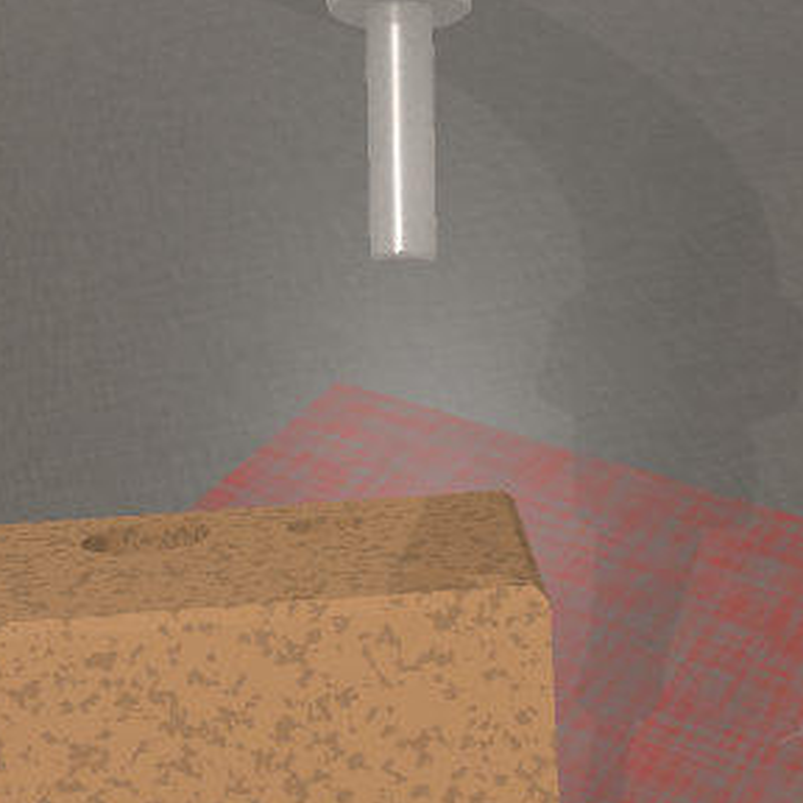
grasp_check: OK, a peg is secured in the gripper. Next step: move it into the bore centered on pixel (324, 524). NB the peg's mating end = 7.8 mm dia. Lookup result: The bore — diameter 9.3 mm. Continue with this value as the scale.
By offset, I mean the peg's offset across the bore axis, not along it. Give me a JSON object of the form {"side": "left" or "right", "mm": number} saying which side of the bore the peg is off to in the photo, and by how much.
{"side": "right", "mm": 12.1}
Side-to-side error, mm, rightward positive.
12.1 mm
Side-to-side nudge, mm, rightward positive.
-12.1 mm
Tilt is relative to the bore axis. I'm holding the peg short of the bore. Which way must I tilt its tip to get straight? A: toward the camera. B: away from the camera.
B
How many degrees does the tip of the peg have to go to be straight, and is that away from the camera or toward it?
14°, away from the camera
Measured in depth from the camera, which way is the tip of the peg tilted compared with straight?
Toward the camera
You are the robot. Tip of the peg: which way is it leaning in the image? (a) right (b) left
b
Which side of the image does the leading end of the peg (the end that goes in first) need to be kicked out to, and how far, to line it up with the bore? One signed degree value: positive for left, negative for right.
-3°
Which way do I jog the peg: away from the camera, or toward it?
away
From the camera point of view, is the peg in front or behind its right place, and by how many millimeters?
In front, 2.4 mm
